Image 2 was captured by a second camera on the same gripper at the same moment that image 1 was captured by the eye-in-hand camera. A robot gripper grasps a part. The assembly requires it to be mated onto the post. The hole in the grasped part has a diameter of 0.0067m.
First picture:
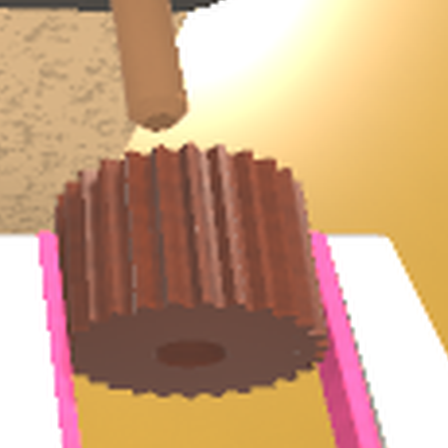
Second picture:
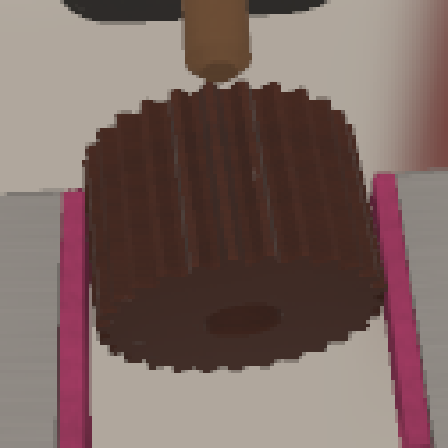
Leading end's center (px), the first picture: (175, 205)
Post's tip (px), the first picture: (159, 122)
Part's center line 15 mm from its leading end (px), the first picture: (189, 348)
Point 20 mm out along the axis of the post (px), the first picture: (189, 301)
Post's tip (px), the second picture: (219, 72)
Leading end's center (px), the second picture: (219, 157)
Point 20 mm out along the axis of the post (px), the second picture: (233, 270)
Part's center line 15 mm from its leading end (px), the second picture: (242, 314)
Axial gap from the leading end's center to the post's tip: 9 mm
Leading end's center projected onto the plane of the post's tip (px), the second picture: (213, 68)
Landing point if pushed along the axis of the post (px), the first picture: (162, 126)

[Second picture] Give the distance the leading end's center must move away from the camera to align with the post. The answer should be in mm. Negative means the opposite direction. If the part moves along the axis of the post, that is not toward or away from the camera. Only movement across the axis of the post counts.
1

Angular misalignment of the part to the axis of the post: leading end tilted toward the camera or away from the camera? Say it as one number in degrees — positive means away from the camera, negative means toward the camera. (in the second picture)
0

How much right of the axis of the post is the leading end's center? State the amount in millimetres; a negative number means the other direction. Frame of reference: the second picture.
0

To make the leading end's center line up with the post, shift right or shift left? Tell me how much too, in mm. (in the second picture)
0 mm

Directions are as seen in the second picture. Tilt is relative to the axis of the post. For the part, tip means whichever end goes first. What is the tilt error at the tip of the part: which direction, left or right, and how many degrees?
Left, 3°

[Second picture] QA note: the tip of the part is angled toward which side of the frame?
Left
